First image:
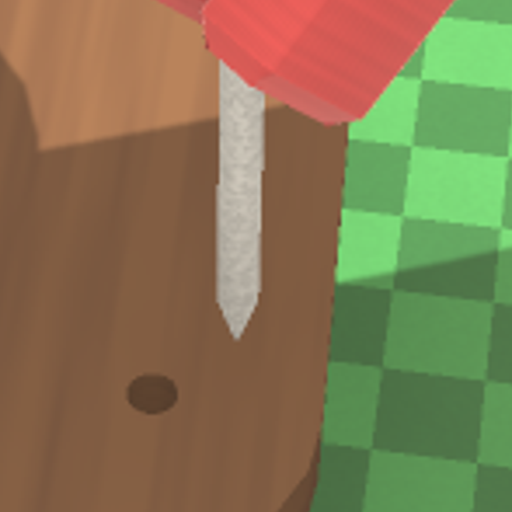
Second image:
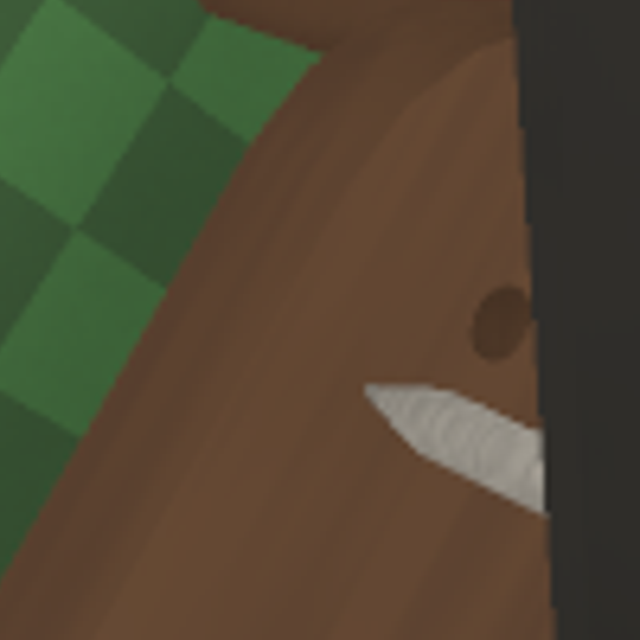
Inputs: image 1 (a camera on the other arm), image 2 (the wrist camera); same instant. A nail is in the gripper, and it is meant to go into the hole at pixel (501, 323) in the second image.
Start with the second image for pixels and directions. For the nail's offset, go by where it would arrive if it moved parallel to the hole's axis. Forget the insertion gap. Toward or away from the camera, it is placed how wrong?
Too much toward the camera

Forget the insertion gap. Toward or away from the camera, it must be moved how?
Away from the camera

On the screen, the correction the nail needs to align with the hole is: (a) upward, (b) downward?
(a) upward

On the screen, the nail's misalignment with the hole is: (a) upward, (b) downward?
(b) downward
